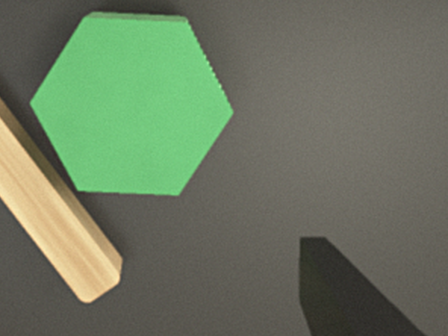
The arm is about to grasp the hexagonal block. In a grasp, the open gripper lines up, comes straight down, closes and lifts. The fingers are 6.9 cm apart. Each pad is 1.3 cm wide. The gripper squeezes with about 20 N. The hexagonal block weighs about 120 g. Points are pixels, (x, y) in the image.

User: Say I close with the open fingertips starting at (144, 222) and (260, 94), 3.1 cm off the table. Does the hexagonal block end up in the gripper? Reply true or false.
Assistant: false
